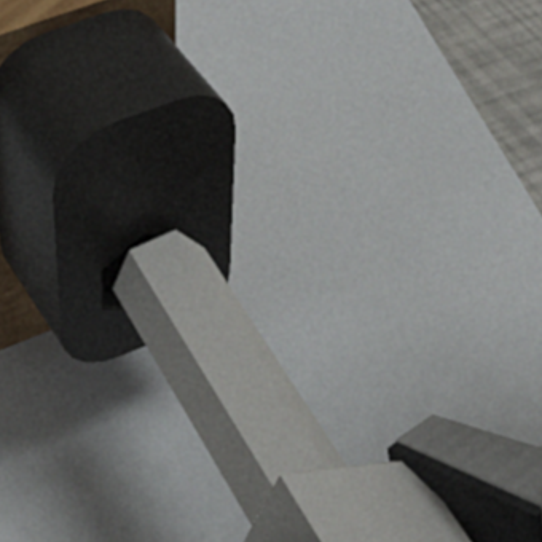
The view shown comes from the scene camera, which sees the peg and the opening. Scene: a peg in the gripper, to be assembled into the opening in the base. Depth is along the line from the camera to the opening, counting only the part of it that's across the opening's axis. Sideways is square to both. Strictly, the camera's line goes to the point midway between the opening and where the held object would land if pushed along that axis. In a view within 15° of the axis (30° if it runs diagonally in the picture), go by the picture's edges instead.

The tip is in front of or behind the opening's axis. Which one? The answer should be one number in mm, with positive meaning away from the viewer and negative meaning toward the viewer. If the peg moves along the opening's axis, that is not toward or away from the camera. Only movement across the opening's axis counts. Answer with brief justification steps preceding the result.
Tip at (157, 265), opening at (145, 273)
Gap along the axis ≈ 2.1 mm
Pushed straight in, it lands at (150, 256)
Its miss has a component of 10.8 px toward the viewer
Scale that way ≈ 4.22 px/mm
Offset = 10.8 / 4.22 = 2.6 mm
So: -2.6

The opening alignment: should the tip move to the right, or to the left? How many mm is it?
2.0 mm left

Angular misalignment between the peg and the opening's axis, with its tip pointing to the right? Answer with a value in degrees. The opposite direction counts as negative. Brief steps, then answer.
Tip at (157, 265)
30 mm back along its center line: (252, 419)
If it were straight, that would be at (266, 412)
The difference has a component of 15.2 px to the left
At about 7.64 px/mm, that's 15.2 / 7.64 = 2.0 mm
Its tail end leans asin(2.0 / 30) = 4° that way, so its tip points to the right
So: +4

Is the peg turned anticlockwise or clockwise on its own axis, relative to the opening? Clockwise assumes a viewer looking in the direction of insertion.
clockwise

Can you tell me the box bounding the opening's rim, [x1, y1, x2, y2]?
[103, 236, 186, 309]

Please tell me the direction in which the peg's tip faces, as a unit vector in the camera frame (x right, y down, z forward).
[-0.38, -0.62, 0.69]
